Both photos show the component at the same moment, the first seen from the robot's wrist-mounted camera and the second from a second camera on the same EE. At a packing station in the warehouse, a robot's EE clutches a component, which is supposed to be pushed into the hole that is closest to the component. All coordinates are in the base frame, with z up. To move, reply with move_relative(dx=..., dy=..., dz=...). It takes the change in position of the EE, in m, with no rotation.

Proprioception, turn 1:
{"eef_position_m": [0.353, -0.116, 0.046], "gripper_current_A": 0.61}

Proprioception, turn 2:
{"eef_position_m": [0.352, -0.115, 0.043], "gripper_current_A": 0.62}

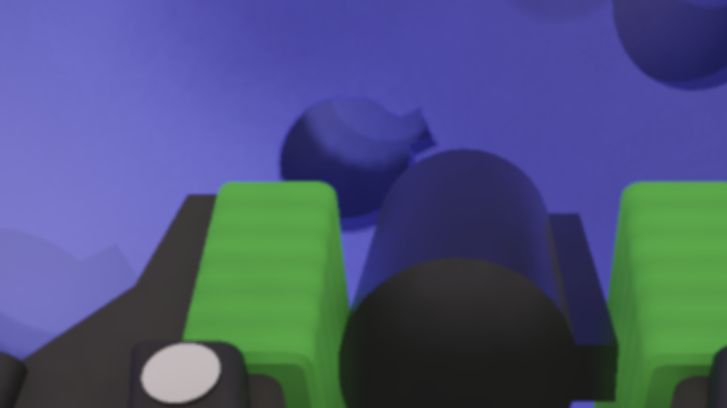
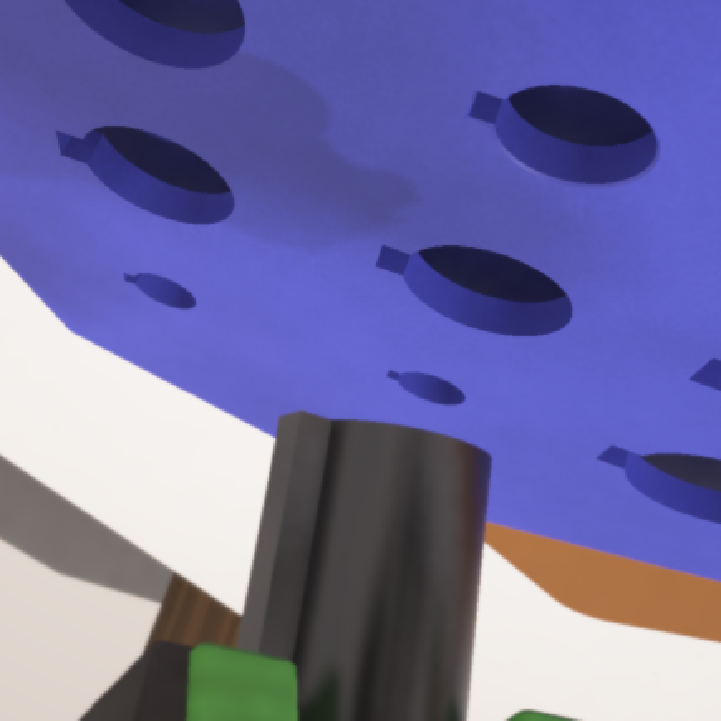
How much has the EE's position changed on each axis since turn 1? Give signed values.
[-0.001, 0.001, -0.003]

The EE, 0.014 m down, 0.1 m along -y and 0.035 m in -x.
move_relative(dx=-0.035, dy=-0.100, dz=-0.014)
